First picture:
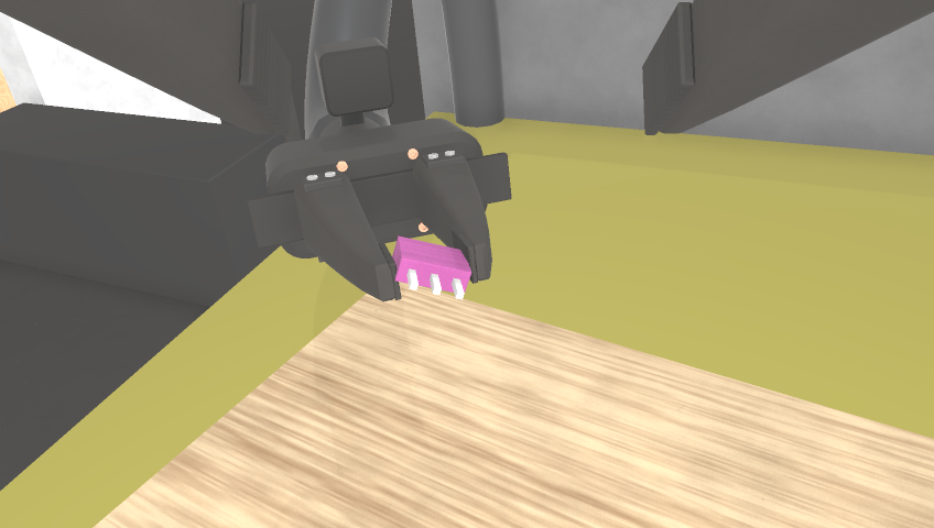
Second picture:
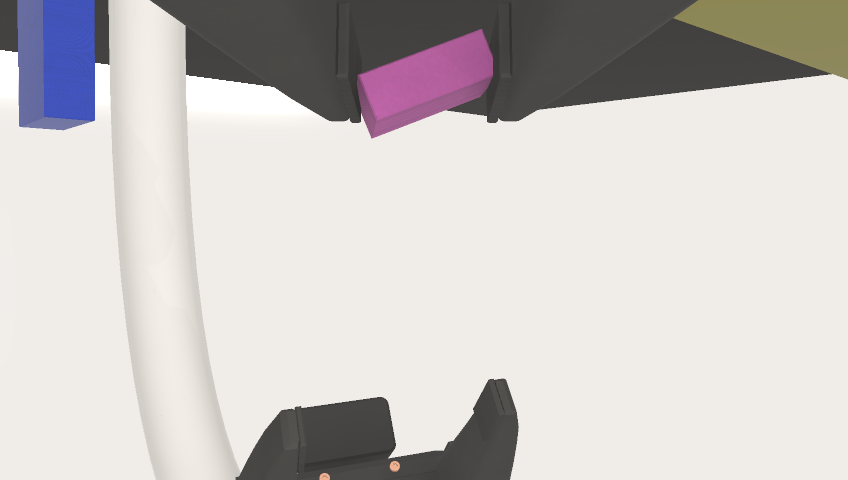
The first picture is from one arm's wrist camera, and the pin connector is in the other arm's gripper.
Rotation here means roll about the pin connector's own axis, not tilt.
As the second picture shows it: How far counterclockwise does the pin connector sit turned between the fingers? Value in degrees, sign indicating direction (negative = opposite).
22
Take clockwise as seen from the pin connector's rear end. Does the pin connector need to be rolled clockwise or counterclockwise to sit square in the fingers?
clockwise
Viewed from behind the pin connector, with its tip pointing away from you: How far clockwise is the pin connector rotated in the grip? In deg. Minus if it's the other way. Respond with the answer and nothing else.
-22
